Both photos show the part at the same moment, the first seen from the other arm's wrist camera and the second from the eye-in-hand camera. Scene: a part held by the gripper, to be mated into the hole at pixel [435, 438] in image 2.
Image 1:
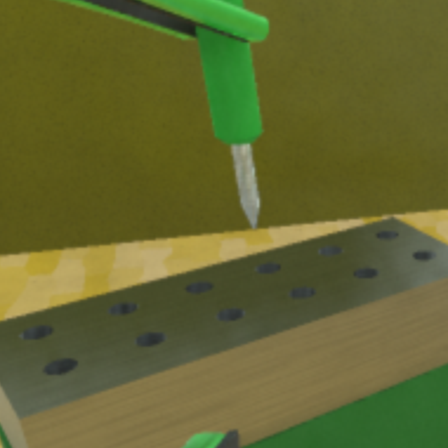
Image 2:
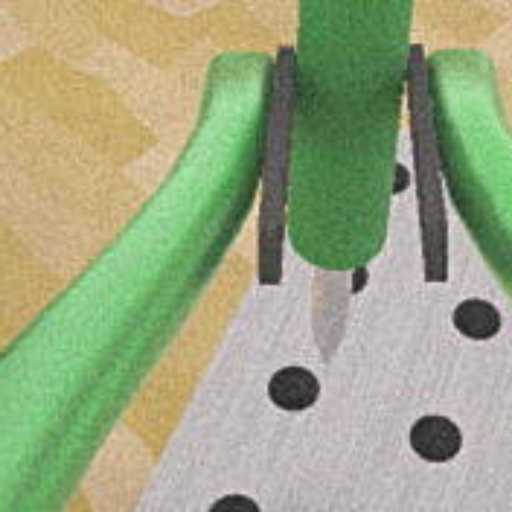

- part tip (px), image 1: (254, 228)
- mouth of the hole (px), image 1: (302, 292)
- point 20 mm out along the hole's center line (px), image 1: (294, 221)
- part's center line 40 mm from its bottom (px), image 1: (229, 74)
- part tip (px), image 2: (325, 360)
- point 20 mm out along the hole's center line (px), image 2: (451, 342)
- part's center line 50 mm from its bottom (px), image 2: (349, 78)
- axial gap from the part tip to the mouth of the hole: 15.0 mm
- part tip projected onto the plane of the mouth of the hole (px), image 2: (319, 431)
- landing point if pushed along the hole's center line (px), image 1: (261, 279)
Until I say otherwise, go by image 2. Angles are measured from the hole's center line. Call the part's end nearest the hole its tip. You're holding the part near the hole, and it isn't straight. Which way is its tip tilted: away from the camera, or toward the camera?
away
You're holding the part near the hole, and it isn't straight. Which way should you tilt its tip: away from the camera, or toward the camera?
toward
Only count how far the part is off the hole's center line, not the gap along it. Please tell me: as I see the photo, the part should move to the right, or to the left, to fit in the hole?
To the right
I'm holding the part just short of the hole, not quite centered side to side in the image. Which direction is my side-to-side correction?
Rightward.
